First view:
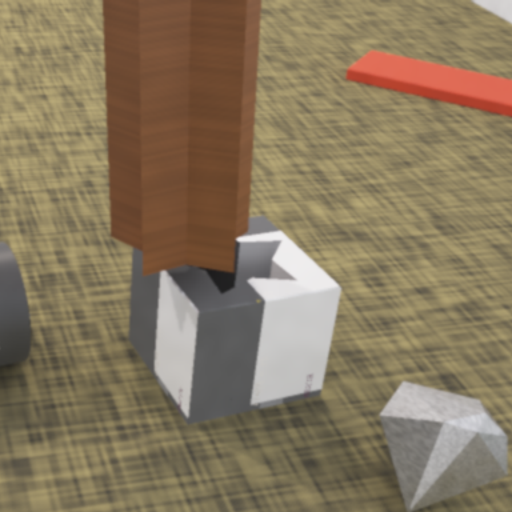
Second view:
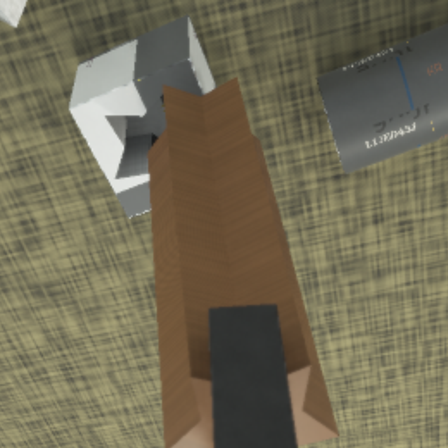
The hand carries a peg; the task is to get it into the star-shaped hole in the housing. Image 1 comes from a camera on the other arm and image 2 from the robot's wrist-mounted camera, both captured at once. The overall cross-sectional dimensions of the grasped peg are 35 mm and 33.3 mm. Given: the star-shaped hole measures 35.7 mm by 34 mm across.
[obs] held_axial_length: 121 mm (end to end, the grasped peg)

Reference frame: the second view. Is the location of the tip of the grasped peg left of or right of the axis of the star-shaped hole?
Right
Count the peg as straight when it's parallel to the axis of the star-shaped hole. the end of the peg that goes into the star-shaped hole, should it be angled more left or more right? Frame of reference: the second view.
right
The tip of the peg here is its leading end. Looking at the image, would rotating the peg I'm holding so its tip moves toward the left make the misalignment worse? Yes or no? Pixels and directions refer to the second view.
Yes
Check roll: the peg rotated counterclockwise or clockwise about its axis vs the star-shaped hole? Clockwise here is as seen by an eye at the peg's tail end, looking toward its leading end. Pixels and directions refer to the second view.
Clockwise
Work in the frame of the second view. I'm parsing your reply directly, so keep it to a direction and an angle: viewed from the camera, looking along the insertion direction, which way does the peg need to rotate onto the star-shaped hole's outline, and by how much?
counterclockwise 18°
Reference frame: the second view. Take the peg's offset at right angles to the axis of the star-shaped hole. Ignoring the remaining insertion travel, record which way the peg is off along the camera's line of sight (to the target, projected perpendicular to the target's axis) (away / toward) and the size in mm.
Toward, 9 mm
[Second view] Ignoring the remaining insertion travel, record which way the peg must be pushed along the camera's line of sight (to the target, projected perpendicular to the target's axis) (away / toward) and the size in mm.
Away, 9 mm
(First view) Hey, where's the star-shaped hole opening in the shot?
[234, 259]
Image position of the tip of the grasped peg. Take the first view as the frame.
[182, 244]
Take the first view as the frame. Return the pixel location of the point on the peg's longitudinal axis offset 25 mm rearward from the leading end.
[183, 149]
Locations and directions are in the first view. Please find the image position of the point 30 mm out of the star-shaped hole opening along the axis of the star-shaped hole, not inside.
[246, 150]
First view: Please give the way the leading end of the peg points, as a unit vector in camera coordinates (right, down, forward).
[0.00, 0.80, 0.60]
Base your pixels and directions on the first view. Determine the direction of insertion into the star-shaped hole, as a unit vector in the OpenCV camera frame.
[-0.06, 0.80, 0.60]
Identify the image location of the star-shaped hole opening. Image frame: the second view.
[156, 144]
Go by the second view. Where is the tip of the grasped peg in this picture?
[202, 129]
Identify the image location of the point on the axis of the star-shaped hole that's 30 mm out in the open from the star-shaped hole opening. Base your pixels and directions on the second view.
[154, 194]
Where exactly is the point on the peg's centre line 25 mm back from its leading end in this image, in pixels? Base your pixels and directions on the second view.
[209, 171]
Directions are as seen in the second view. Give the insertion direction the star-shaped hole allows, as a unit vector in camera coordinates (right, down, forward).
[-0.01, -0.73, 0.68]
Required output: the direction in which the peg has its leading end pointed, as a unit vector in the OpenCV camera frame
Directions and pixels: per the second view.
[-0.07, -0.73, 0.68]
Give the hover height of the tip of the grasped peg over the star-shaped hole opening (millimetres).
8
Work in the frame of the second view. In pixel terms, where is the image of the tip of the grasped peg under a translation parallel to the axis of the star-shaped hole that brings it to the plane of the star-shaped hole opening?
[202, 116]
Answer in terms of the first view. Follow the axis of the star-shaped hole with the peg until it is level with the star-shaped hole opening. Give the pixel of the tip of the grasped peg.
[179, 274]
